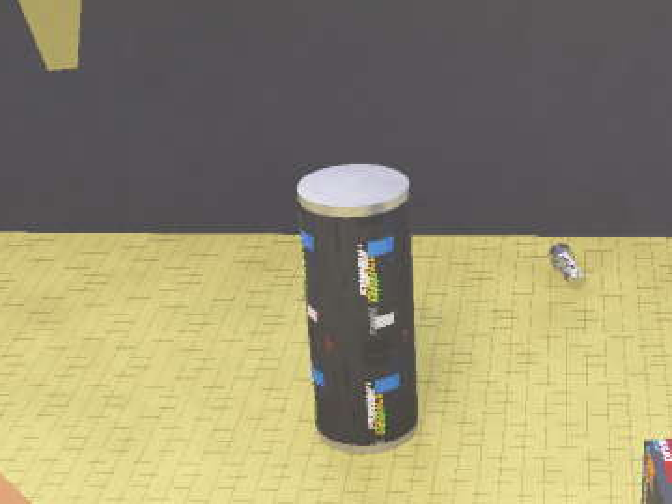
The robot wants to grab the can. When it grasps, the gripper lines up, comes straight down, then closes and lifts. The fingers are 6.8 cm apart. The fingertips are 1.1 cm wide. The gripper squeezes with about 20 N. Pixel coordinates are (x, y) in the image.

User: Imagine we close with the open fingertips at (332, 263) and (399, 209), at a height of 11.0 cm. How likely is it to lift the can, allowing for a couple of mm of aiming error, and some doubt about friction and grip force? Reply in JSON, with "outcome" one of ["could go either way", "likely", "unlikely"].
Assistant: {"outcome": "likely"}
